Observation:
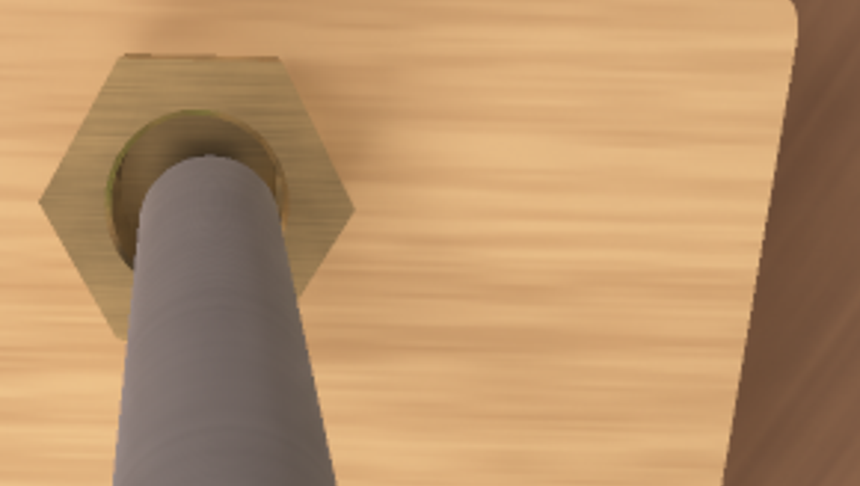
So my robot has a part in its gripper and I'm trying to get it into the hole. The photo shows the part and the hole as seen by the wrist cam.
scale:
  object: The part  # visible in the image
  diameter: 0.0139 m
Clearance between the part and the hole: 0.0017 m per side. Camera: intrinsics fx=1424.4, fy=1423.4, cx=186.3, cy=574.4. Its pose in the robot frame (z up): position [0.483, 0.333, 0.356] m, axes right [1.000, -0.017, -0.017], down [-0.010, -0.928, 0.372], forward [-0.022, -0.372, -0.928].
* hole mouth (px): (196, 206)
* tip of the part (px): (209, 227)
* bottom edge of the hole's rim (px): (196, 292)
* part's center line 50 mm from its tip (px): (220, 427)
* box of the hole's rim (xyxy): [111, 116, 282, 291]
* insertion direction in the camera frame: [0.02, -0.37, 0.93]
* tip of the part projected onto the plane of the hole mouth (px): (209, 222)

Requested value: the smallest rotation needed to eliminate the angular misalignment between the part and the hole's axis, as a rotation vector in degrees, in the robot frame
[-7, -1, 0]

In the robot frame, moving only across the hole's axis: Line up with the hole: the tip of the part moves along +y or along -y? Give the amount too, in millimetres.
+y, 2 mm

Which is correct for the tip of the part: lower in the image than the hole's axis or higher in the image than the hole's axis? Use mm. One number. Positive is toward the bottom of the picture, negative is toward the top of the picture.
+2

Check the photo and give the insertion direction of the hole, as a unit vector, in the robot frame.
[0.00, 0.00, -1.00]

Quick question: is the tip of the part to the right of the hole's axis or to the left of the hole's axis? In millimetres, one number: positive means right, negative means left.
+1

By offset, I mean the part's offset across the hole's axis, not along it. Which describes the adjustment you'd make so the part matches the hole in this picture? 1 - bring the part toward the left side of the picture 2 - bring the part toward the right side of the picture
1

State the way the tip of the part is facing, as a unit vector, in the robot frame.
[-0.02, 0.13, -0.99]

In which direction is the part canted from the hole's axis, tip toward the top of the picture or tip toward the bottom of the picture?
up

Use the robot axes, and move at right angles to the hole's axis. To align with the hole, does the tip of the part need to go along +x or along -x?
-x
